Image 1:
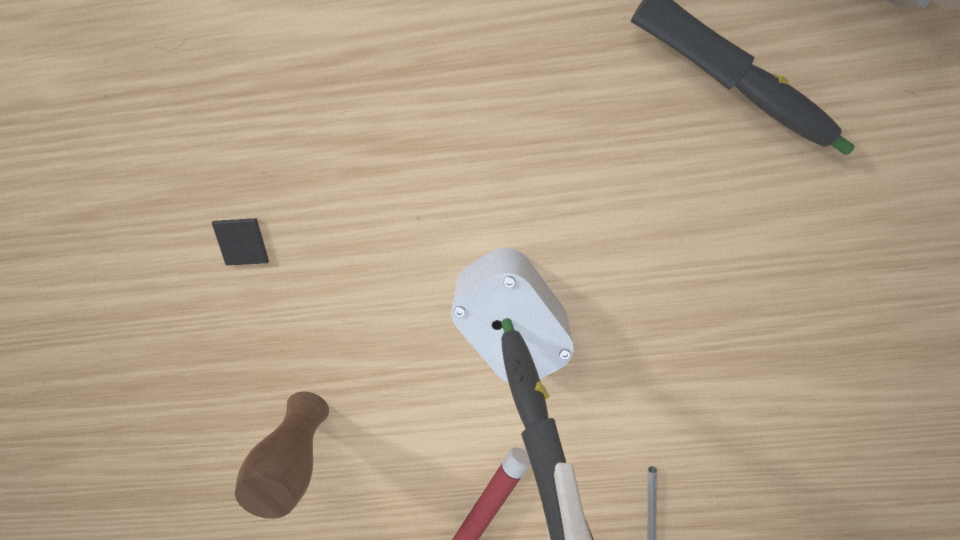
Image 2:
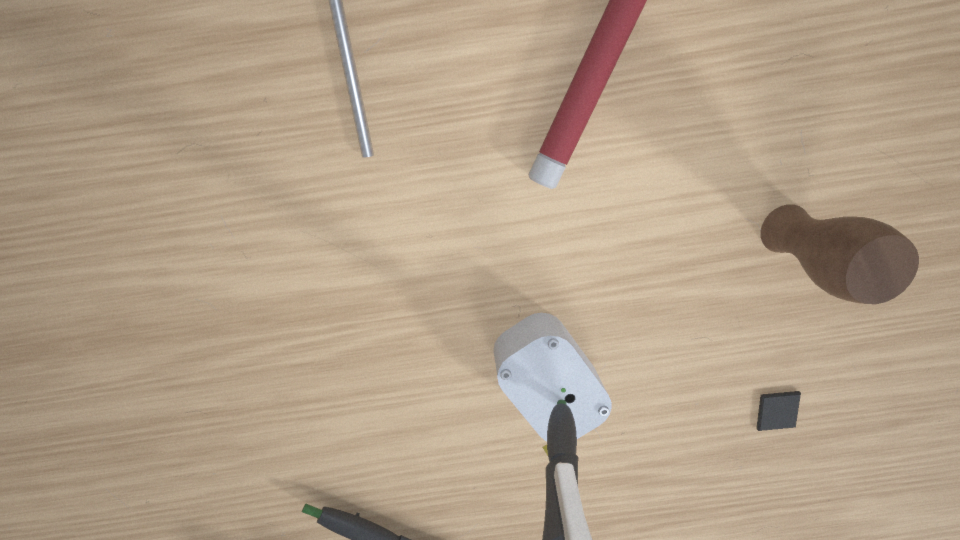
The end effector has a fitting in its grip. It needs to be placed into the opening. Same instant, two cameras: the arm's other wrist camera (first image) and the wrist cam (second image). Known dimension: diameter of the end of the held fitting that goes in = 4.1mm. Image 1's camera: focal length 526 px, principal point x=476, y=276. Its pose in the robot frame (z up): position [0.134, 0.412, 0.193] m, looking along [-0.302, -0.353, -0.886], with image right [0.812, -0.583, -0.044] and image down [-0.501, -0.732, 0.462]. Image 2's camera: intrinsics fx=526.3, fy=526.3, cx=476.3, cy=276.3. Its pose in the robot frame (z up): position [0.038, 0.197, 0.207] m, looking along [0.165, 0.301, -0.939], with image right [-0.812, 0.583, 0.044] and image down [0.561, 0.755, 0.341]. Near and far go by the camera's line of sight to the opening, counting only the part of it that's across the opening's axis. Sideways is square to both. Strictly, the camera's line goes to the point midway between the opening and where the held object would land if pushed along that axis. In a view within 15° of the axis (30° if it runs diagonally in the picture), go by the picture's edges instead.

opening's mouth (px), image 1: x=497, y=325
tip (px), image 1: x=506, y=321
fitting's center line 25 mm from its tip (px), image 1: x=521, y=370
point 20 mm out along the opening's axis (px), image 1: x=496, y=356
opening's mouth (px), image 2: x=570, y=398
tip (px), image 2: x=561, y=403
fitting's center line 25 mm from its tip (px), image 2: x=561, y=431
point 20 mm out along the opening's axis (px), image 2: x=581, y=428
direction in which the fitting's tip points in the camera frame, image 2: [0.16, -0.16, 0.97]
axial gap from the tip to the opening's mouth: 0.6 mm
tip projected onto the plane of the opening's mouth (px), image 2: x=561, y=402
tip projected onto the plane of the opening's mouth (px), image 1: x=506, y=320

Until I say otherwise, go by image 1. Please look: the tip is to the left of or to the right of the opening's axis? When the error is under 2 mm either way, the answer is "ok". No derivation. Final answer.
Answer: right

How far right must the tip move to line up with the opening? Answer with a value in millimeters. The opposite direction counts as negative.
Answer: -3.5

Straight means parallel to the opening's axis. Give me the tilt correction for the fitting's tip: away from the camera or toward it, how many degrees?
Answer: Away from the camera, 11°

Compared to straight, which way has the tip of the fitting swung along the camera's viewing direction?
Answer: Toward the camera

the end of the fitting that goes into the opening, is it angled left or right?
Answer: left

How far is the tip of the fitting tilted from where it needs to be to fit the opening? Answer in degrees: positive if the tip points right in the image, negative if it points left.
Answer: -11°

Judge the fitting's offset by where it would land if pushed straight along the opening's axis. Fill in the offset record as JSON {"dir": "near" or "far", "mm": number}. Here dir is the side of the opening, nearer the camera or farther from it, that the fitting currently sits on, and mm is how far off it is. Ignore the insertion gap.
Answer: {"dir": "near", "mm": 1.9}

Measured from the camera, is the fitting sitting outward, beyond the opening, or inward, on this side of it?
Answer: Inward

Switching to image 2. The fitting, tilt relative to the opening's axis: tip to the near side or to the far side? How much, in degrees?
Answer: far side, 14°
